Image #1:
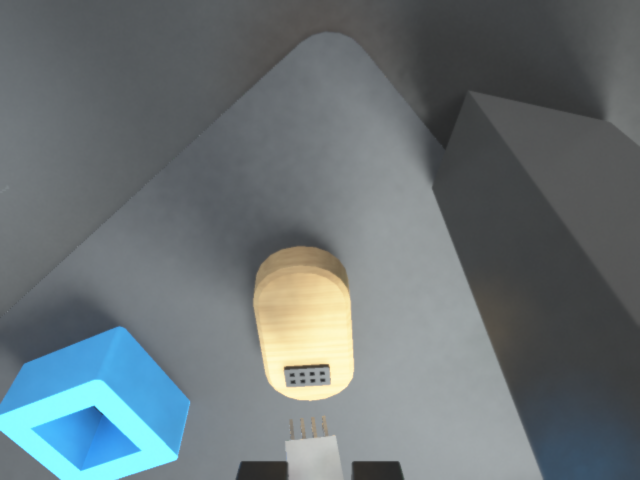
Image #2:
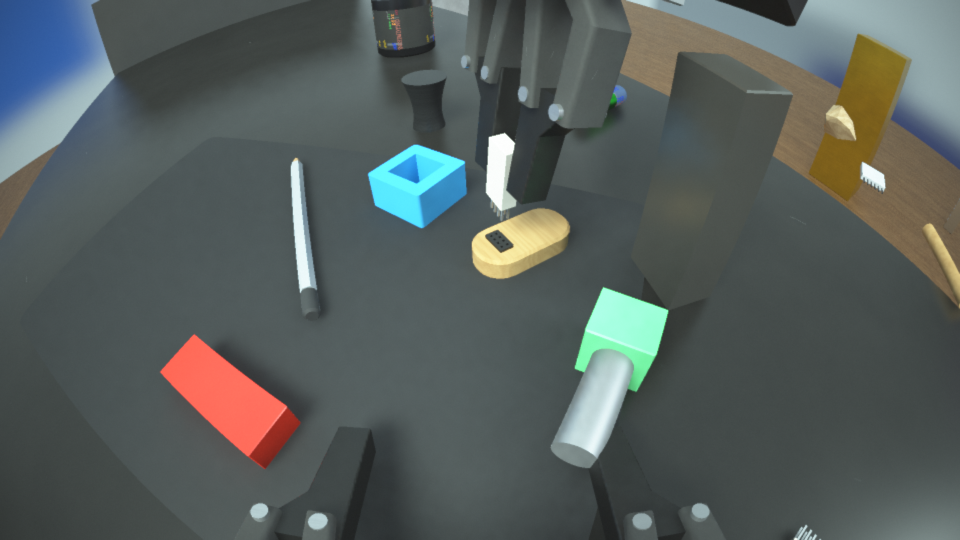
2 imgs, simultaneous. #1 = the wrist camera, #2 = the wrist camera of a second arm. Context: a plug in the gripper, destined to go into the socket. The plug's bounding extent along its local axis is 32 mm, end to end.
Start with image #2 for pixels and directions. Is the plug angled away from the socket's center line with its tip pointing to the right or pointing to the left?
left

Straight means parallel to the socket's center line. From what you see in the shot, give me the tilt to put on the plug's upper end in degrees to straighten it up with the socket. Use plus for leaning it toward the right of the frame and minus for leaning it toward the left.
-3.8°

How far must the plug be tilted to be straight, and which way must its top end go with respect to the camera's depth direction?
5.5 degrees, top end away from the camera

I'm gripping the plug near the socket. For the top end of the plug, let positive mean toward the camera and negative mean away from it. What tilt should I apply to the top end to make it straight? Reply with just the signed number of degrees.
-5.5

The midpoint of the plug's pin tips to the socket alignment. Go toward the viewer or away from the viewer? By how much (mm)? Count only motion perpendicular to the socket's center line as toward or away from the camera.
0.0 mm

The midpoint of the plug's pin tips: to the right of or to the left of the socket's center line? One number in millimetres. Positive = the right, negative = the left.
0.1

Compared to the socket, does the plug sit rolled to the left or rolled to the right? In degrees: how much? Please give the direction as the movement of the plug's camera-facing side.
left, 4.1°

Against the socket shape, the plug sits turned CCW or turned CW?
CW

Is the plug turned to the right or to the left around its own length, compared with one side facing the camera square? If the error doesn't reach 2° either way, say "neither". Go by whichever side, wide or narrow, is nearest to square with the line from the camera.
right
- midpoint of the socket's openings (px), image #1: [307, 377]
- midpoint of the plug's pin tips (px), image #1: [307, 422]
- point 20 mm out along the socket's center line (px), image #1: [306, 445]
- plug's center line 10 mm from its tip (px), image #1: [312, 459]
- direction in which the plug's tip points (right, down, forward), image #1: [-0.13, -0.54, 0.83]
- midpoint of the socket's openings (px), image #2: [499, 239]
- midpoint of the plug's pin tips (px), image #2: [499, 212]
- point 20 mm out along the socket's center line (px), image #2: [499, 199]
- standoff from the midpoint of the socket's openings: 13.8 mm
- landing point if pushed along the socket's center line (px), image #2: [499, 239]
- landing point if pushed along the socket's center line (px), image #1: [307, 377]
